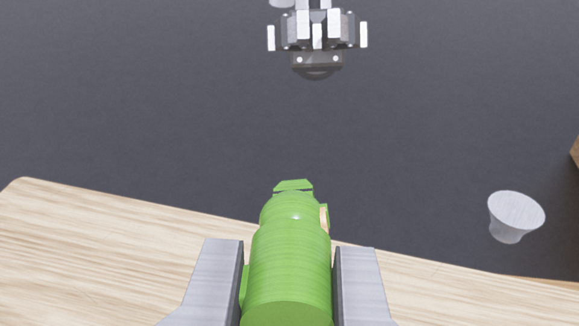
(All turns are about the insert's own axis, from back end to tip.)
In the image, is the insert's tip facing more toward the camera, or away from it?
Away
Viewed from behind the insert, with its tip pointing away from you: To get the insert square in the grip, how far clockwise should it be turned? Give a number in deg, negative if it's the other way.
11
